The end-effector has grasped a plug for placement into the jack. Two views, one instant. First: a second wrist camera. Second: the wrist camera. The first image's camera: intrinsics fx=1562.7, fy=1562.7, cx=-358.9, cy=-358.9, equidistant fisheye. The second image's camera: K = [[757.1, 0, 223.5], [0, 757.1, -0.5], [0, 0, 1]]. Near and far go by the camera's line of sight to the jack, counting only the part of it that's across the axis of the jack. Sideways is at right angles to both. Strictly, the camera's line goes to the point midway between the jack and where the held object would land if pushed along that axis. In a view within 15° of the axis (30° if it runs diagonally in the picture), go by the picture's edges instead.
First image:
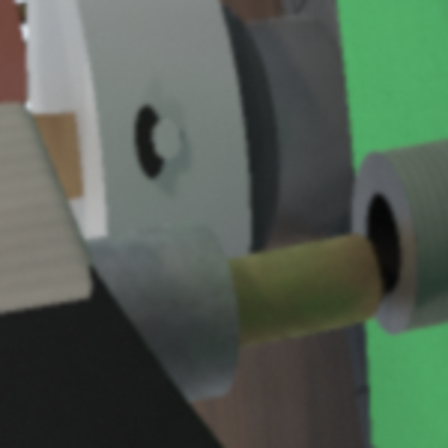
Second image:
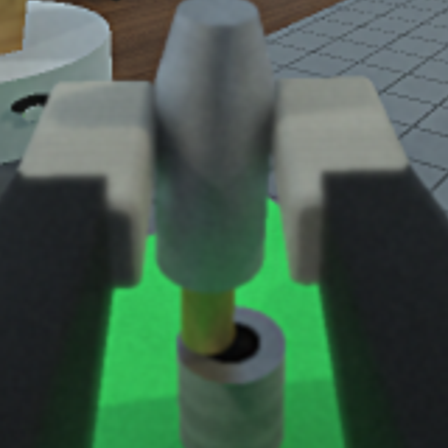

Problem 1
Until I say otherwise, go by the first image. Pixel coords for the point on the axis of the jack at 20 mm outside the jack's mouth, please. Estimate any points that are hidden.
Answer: [62, 294]

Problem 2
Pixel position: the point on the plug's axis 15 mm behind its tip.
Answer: [144, 319]

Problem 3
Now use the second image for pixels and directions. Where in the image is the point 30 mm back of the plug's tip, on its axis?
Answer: [215, 82]

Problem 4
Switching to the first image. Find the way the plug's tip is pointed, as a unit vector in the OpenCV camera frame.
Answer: [1.00, -0.08, 0.00]

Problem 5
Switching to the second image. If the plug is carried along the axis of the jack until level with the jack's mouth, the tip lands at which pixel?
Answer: [206, 342]

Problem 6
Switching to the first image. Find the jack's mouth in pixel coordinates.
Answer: [384, 243]

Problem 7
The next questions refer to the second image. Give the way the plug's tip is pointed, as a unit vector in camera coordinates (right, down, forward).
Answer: [-0.03, 0.93, 0.36]

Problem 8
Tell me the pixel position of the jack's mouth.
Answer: [230, 342]

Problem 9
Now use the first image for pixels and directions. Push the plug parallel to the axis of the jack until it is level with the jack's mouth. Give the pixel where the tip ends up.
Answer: [378, 273]

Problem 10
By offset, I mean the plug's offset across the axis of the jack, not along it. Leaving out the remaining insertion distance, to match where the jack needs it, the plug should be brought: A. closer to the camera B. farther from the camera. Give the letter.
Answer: A

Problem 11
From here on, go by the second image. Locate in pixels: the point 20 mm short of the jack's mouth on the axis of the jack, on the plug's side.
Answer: [229, 169]

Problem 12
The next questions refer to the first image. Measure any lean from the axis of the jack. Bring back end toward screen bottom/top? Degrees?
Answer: Toward screen top, 2°

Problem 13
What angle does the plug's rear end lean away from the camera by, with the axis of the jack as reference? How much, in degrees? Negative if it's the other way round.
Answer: -5

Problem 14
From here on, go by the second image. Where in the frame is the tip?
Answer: [206, 339]

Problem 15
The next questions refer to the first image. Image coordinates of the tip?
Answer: [373, 274]

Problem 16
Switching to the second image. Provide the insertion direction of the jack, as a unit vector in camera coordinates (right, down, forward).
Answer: [0.01, 0.96, 0.28]
